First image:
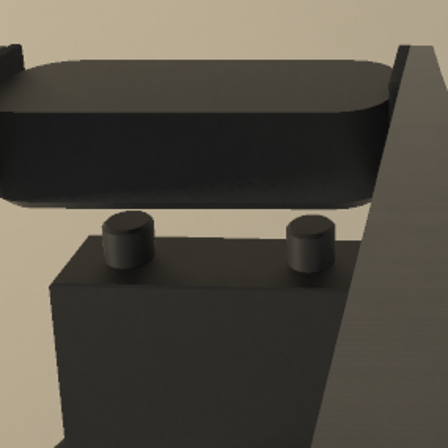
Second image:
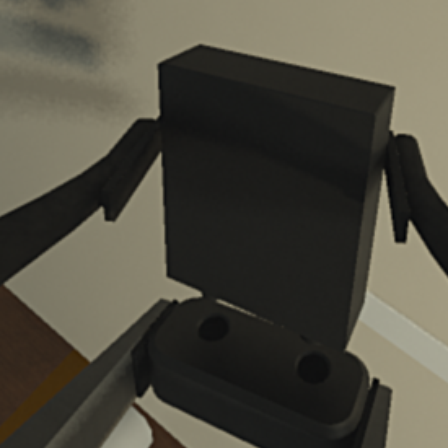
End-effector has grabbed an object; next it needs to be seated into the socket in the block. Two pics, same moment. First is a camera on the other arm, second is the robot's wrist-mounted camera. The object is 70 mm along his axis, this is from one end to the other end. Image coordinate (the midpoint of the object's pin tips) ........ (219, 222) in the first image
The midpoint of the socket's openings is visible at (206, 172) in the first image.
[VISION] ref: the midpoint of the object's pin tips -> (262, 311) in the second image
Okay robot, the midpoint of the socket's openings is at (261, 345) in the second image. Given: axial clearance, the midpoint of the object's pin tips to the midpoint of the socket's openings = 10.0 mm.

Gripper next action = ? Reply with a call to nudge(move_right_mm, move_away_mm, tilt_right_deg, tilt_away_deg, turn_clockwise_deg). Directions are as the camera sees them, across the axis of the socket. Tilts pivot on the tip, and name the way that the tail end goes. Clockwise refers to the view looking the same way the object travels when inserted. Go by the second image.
nudge(-0.3, -2.3, -2, 1, -1)
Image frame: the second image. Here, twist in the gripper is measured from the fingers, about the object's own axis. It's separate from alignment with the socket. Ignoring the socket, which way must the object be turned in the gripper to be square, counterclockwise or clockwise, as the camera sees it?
It must be turned counterclockwise in the gripper.
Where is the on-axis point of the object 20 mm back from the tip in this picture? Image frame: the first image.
(224, 326)
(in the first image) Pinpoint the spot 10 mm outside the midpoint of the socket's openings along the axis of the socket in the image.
(211, 228)
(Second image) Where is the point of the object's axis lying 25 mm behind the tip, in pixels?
(266, 237)
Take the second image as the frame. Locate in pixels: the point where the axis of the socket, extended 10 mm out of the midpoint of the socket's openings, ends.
(261, 318)
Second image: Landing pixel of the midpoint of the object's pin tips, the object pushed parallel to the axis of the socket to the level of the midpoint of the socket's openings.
(262, 338)
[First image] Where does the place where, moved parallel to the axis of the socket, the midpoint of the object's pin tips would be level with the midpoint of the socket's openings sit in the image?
(215, 166)
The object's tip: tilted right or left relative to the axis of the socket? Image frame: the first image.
right
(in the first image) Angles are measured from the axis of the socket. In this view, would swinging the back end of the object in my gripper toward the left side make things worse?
Yes
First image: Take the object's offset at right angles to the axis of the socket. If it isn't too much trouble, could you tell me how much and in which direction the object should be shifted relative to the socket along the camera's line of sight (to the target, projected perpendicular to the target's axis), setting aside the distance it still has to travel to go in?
1.9 mm toward the camera
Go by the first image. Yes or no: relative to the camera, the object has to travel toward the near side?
Yes
